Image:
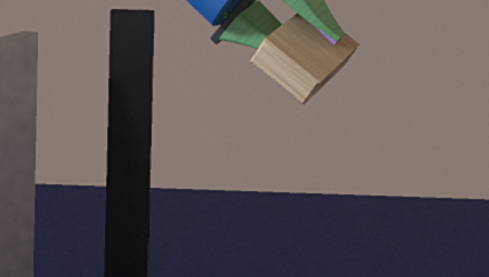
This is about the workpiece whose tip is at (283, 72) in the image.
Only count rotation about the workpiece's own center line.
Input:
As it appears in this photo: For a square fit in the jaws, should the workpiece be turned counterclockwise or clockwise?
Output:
Clockwise
